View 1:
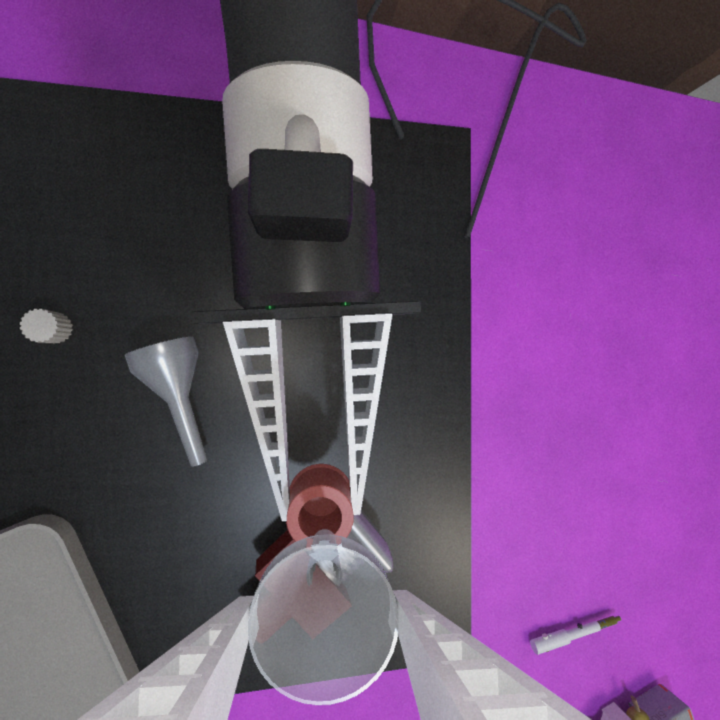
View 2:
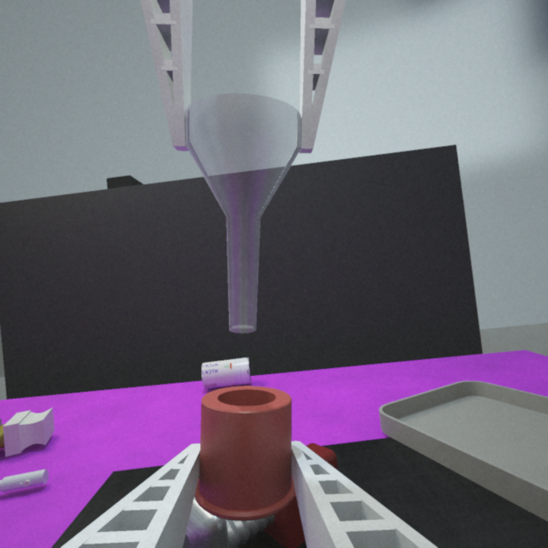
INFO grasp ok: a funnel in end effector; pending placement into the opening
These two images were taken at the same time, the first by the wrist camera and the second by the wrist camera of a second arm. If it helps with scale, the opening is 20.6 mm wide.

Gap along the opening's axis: 23.5 mm
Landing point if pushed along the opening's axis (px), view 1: (324, 518)
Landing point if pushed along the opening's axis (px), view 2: (241, 397)
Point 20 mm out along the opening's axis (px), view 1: (319, 537)
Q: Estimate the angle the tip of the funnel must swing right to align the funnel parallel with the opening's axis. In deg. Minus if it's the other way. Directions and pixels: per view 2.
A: 0
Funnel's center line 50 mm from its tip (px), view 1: (324, 588)
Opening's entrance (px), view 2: (246, 397)
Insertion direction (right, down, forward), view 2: [-0.01, 1.00, -0.08]
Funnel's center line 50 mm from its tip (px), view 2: (243, 186)
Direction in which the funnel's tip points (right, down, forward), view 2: [-0.02, 1.00, 0.09]
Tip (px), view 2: (242, 329)
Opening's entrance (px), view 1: (320, 518)
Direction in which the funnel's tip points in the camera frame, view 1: [-0.08, 0.12, 0.99]
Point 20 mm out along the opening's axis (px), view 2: (247, 339)
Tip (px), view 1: (324, 541)
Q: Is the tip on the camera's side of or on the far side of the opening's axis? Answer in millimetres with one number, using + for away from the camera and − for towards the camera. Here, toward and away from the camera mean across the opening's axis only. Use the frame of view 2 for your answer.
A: 0.0
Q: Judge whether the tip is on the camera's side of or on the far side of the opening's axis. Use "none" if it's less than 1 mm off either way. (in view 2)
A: none
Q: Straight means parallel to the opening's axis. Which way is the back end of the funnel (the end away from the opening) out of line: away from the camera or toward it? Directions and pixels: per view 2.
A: Toward it
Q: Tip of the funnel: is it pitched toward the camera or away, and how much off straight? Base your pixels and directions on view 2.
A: Away, 10°
